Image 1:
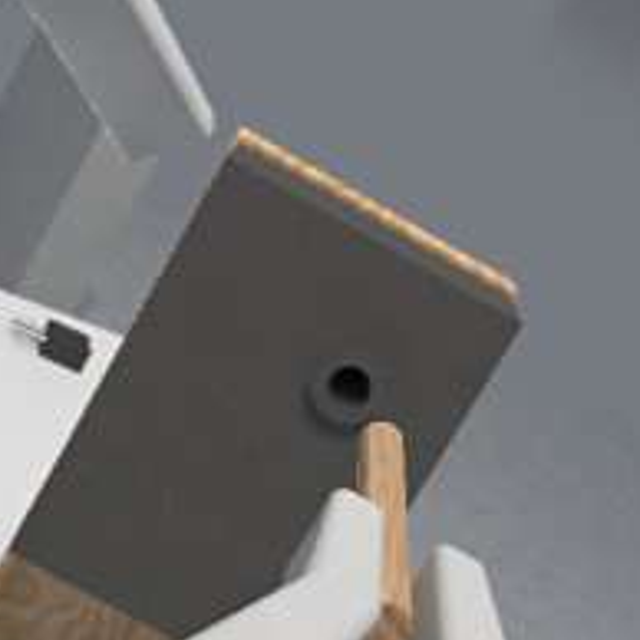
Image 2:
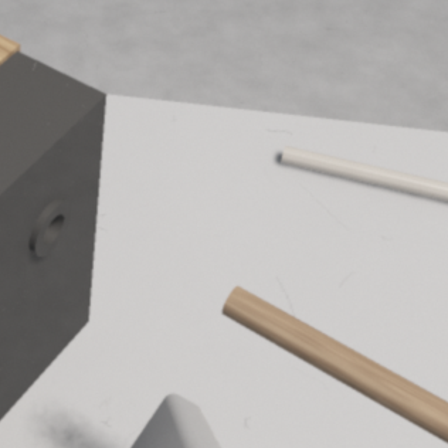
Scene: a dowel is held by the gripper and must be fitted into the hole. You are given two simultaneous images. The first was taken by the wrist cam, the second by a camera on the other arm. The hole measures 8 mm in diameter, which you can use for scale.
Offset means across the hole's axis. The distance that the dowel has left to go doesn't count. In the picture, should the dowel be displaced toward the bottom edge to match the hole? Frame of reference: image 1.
Yes
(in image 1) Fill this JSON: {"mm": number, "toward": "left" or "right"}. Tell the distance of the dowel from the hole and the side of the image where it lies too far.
{"mm": 5.5, "toward": "right"}
